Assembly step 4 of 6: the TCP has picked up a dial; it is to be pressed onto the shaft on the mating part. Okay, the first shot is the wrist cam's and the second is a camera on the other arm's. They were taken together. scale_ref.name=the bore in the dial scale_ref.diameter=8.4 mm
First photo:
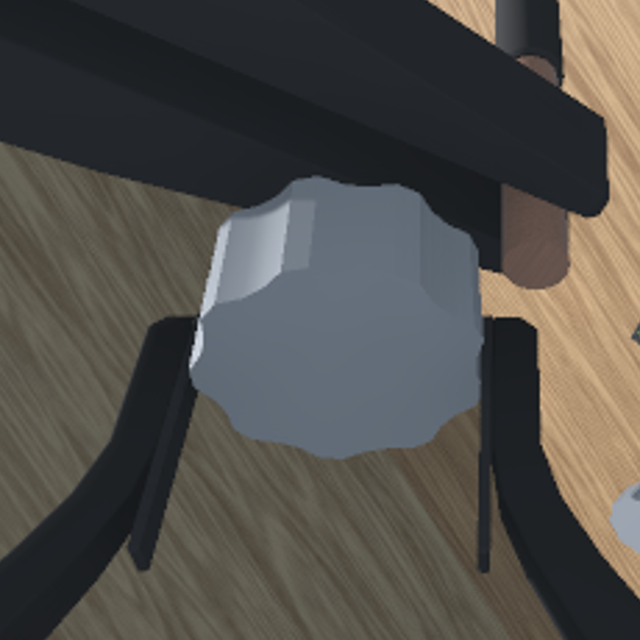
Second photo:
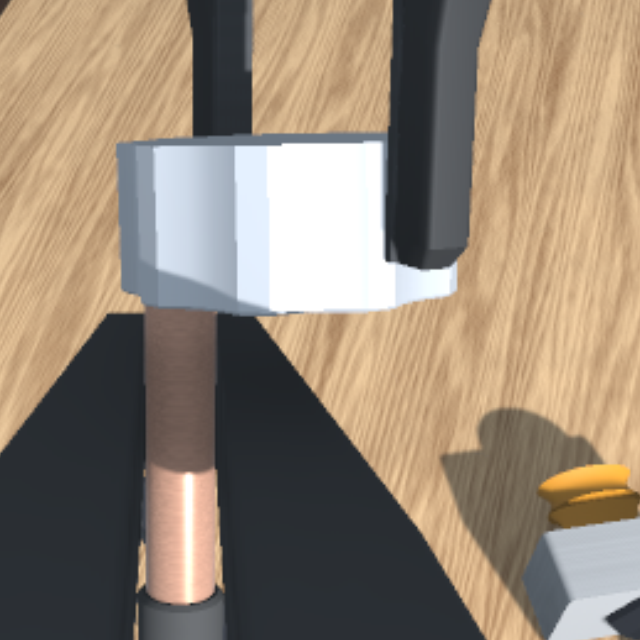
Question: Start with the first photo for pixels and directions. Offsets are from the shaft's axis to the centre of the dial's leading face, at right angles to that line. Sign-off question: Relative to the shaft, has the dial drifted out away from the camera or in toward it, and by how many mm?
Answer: Out away from the camera, 2.9 mm
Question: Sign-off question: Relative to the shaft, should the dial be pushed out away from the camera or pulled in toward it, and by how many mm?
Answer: In toward the camera, 2.9 mm
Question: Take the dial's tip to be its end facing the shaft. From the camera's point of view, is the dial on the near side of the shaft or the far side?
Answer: The far side.
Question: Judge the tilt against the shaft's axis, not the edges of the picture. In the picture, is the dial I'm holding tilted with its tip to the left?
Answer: Yes
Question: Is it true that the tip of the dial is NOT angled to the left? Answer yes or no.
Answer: no
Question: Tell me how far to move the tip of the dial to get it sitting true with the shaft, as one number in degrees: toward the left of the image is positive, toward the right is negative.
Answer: -4°
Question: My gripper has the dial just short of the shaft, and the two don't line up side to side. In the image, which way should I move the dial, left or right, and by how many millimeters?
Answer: Right, 22.4 mm
